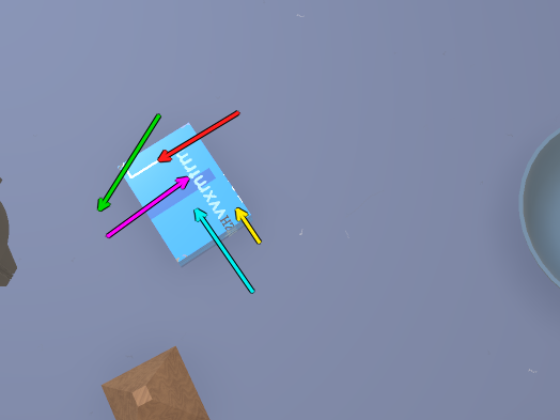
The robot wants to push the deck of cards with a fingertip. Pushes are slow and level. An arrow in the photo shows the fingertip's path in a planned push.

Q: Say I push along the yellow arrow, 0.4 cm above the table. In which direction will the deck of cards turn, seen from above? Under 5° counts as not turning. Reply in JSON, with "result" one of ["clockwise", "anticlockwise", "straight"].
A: {"result": "anticlockwise"}
